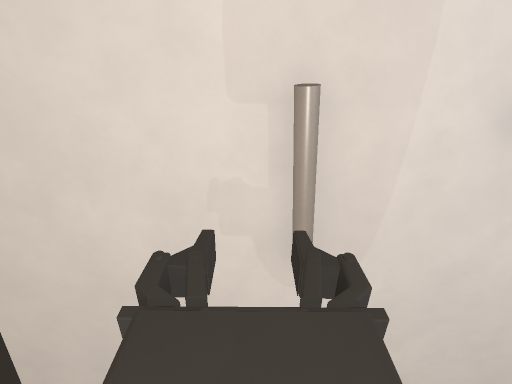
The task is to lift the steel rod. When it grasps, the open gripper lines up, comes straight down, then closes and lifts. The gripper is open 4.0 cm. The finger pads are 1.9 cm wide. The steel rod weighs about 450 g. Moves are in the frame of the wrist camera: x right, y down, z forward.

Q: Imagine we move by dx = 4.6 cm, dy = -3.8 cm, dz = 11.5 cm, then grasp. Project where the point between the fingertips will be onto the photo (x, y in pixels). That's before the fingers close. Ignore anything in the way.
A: (304, 181)

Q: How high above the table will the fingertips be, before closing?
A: 0.5 cm

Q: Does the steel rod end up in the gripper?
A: Yes
